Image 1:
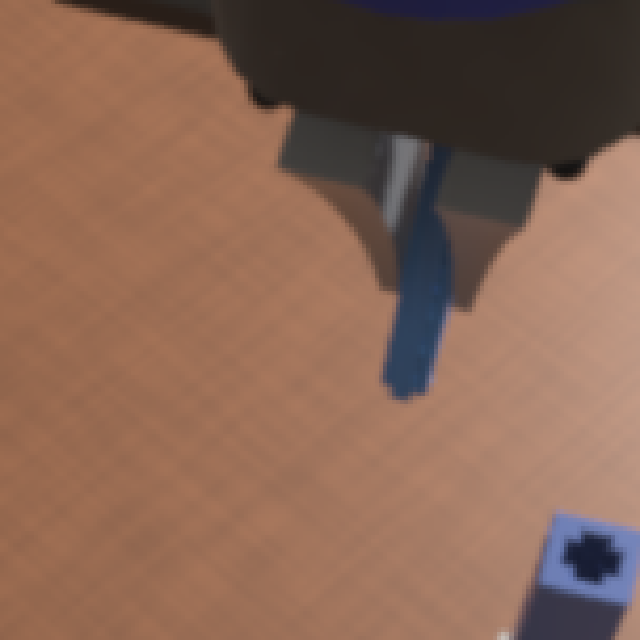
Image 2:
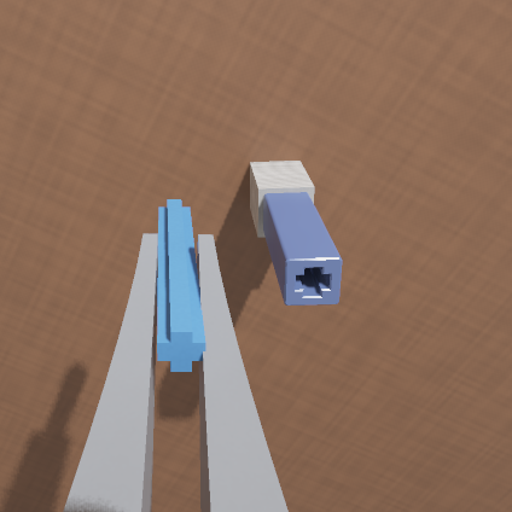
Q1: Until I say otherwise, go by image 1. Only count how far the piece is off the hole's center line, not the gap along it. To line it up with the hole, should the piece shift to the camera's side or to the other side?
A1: the camera's side

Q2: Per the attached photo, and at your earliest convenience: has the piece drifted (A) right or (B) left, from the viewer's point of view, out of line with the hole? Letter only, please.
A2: B

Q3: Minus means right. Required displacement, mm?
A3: -36.8 mm

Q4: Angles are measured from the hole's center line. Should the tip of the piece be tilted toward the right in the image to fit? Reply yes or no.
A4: yes

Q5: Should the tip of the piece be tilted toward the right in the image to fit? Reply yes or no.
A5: yes

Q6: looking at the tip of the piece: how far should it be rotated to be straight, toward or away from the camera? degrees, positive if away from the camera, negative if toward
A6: +2°

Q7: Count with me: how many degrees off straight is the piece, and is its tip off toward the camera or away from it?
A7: 2 degrees, toward the camera.
